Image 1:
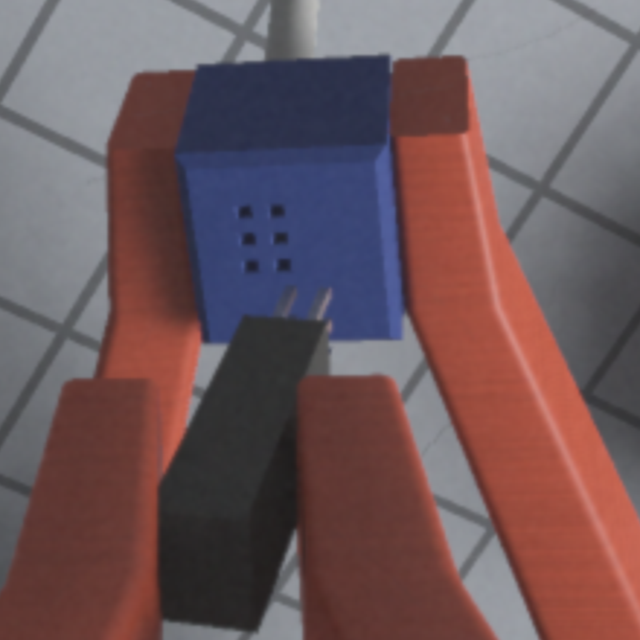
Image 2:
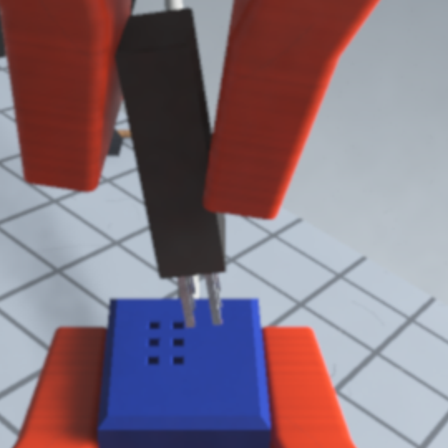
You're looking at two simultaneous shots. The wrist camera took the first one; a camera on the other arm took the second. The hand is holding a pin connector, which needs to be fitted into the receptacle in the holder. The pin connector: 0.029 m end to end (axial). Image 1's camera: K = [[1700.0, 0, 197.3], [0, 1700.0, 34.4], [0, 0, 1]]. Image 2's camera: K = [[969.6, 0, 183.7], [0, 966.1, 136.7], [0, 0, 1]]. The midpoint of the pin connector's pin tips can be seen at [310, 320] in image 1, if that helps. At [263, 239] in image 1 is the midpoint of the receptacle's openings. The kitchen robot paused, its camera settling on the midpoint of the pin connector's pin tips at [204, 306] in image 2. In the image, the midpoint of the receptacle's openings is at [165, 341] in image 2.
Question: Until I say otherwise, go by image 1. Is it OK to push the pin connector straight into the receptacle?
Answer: Not yet. Tilt the pin connector's back end 10 deg to the right and 4 deg further from the camera, pivoting on its tip. Move the pin connector 4 mm to the left and 2 mm nearer to the camera. Then guide it straight in.
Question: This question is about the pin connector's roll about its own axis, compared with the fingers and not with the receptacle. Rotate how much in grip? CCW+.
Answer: -3°
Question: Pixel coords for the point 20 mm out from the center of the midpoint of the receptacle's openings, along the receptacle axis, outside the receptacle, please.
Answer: [238, 402]
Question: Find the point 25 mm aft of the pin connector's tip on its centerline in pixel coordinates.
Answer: [221, 527]
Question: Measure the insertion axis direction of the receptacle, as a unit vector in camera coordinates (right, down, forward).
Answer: [0.12, -0.45, 0.89]
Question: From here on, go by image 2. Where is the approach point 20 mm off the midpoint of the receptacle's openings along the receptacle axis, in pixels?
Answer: [163, 186]
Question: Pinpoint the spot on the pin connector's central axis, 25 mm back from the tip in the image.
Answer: [162, 74]
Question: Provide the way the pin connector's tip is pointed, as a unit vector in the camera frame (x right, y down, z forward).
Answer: [0.15, 0.88, 0.46]
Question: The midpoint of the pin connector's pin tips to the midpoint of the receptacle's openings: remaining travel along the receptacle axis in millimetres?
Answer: 7 mm
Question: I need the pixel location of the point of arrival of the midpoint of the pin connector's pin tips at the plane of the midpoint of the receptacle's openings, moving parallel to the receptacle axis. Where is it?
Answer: [203, 360]
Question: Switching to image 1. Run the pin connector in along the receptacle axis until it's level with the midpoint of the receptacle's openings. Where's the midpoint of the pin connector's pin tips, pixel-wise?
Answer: [315, 265]
